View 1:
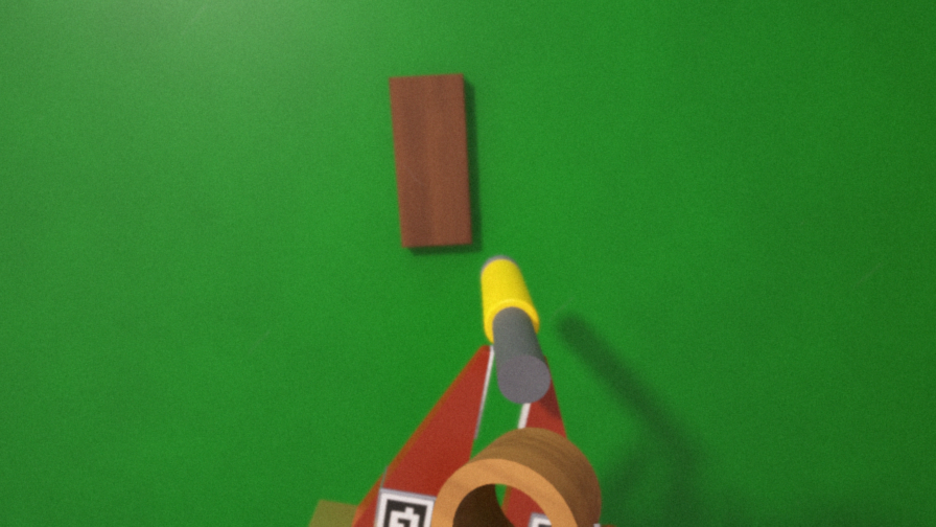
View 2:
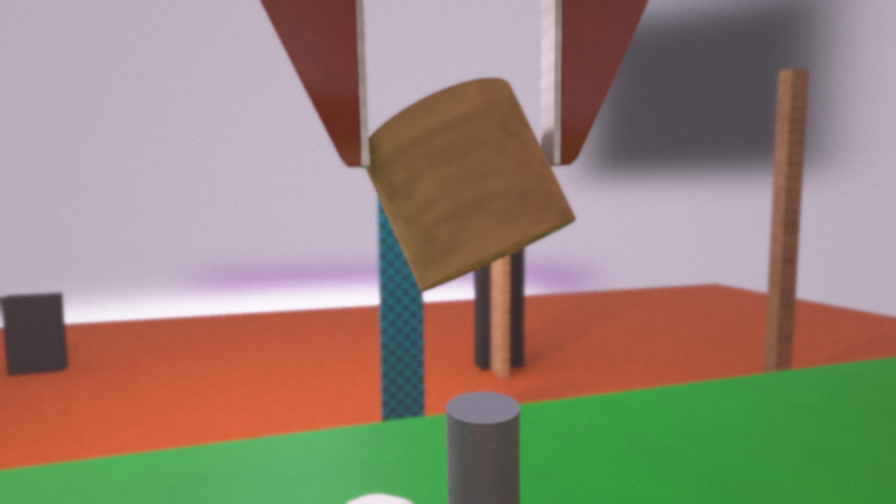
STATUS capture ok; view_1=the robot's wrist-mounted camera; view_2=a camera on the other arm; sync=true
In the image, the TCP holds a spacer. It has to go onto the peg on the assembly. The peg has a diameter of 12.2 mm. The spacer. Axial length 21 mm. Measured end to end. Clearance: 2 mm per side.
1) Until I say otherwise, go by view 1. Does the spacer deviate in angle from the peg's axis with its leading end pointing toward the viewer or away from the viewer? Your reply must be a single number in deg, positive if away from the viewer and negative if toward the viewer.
20
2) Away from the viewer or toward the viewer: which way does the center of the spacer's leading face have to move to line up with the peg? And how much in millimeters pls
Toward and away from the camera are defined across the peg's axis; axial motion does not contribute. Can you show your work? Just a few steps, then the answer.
View 1: leading end at [536, 491], peg at [523, 379]
View 2: leading end at [498, 257], peg at [482, 406]
Let g be the gap along the axis, d the offset away from view 1's camera, and s the offset to the right in view 1
s ≈ -2.0 mm
In view 1 it looks 20.2 mm out along the axis: 0.43 g + 0.9 d + 0.02 s = 20.2
In view 2 it looks 19.9 mm out along the axis: 0.91 g - 0.37 d + 0.18 s = 19.9
Solving: g = 26.3 mm, d = 9.9 mm
=> Toward, 9.9 mm
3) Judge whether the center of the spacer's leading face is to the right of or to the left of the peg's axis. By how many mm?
Left, 2.0 mm
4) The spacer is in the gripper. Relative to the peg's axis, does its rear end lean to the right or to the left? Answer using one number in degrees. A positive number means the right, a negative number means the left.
-18
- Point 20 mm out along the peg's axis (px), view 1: [534, 425]
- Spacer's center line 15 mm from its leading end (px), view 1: [513, 524]
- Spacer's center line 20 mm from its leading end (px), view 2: [438, 130]
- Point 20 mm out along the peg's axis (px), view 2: [481, 287]
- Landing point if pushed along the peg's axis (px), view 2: [499, 435]
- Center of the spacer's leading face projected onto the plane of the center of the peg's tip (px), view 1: [523, 419]
